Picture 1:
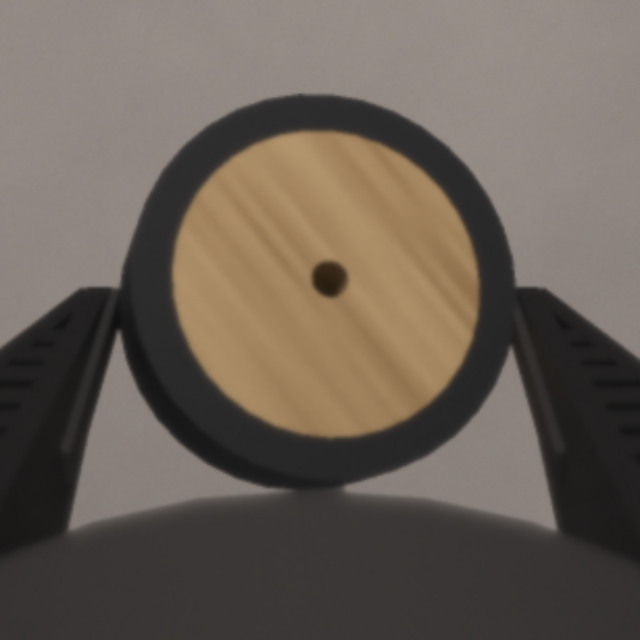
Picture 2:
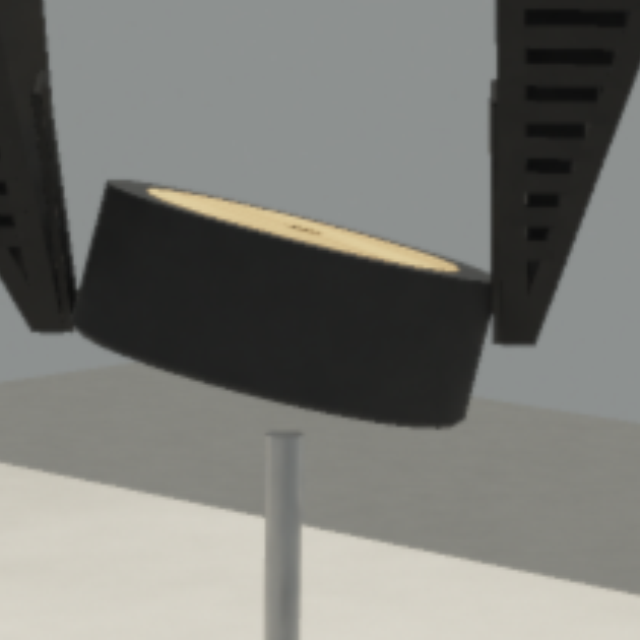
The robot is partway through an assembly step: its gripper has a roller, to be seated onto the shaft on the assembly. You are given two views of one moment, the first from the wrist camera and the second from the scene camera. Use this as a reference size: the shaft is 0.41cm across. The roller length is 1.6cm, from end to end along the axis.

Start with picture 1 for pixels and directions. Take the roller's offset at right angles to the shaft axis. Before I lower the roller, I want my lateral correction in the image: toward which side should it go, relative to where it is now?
The right.
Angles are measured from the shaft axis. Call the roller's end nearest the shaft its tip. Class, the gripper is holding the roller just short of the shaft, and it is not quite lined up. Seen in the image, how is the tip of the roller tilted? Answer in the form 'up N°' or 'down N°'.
down 4°
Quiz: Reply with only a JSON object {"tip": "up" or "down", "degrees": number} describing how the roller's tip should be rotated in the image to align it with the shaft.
{"tip": "up", "degrees": 4}
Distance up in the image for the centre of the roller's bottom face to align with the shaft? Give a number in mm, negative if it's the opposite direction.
-1
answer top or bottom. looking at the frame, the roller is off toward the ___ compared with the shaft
top
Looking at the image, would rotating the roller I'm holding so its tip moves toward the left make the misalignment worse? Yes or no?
Yes
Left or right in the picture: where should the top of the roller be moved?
Left
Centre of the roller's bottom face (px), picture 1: (298, 309)
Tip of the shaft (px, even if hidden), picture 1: (316, 327)
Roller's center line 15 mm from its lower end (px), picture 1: (327, 281)
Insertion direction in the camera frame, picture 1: [0.00, 0.22, 0.98]
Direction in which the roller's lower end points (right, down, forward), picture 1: [-0.23, 0.27, 0.94]
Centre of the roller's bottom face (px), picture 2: (266, 374)
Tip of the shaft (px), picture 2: (285, 434)
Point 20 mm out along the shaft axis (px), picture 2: (288, 250)
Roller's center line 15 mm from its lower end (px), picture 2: (300, 241)
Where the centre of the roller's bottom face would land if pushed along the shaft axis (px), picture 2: (266, 431)
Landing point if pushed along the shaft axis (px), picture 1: (298, 316)
